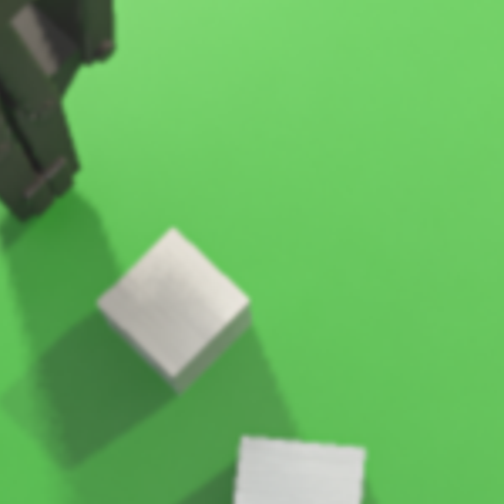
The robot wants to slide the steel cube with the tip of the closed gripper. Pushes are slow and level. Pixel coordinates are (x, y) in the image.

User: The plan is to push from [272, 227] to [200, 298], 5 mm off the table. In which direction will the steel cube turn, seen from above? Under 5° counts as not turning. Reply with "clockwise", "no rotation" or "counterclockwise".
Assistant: no rotation
